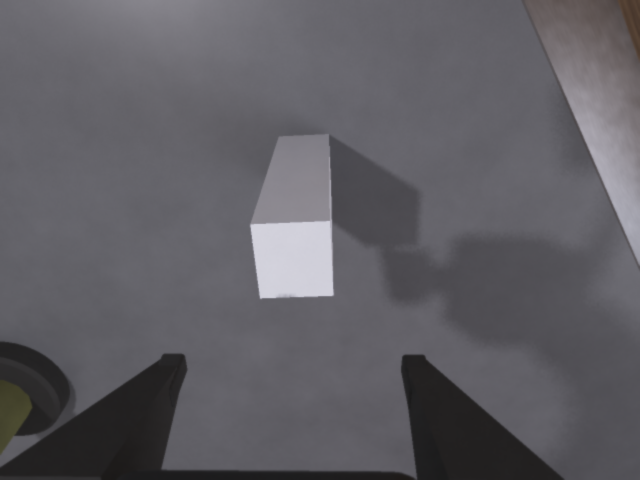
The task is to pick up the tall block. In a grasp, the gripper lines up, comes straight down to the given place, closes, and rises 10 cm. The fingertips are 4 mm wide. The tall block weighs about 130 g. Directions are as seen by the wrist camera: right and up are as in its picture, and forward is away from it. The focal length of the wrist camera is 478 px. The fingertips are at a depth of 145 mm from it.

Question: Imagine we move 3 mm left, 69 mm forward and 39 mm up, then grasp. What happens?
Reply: It's held firmly, and lifts cleanly.
